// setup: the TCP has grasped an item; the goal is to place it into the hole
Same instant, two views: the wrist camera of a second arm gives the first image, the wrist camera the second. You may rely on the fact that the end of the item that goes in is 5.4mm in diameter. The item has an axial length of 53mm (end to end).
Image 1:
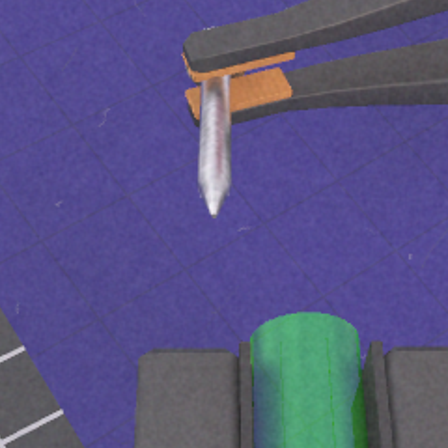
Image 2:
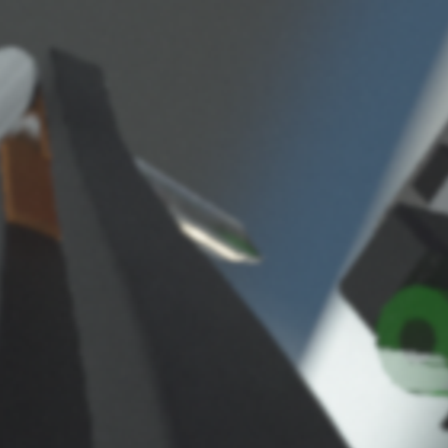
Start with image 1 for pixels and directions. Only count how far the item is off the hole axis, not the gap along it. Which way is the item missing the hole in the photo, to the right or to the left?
It's missing it to the left.
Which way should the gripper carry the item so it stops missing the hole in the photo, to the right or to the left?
It should carry it to the right.
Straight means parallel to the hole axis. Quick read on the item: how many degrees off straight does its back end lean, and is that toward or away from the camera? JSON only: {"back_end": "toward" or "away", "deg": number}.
{"back_end": "away", "deg": 16}
